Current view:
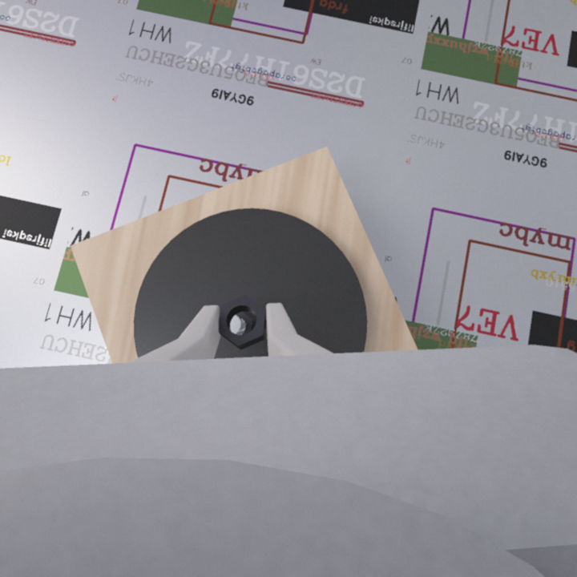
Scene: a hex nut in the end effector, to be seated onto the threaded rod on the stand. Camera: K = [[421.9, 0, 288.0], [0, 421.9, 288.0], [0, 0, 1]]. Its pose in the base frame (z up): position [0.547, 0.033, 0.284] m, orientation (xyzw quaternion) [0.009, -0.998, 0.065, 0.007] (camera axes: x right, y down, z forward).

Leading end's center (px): (244, 325)
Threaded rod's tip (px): (230, 324)
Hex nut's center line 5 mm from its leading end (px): (242, 321)
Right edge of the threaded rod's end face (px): (241, 324)
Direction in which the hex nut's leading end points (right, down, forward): [0.02, 0.31, 0.95]
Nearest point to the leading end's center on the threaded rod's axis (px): (218, 319)
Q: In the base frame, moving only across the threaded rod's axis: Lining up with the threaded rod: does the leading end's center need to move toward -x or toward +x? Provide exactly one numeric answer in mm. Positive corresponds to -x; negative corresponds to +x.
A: -7.8
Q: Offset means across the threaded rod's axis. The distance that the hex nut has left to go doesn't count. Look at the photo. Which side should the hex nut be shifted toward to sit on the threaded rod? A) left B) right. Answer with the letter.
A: A
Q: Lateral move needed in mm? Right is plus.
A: -7.8 mm
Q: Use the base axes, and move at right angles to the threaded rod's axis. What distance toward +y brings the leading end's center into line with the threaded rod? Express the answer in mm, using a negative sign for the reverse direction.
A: -1.5
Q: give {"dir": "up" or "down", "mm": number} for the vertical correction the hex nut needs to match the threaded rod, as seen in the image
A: {"dir": "up", "mm": 1.6}
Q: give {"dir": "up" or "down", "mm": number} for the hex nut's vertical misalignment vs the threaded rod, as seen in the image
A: {"dir": "down", "mm": 1.6}
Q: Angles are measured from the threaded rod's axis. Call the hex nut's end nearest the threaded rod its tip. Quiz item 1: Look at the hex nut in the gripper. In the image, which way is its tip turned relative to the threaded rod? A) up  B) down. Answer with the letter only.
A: B
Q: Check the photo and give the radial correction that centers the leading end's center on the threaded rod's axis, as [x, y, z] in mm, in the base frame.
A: [7.8, -1.5, 0.0]
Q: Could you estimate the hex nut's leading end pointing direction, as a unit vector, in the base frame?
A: [-0.04, 0.18, -0.98]
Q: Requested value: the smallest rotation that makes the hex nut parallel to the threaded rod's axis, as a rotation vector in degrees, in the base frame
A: [-10, -2, 0]
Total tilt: 11°
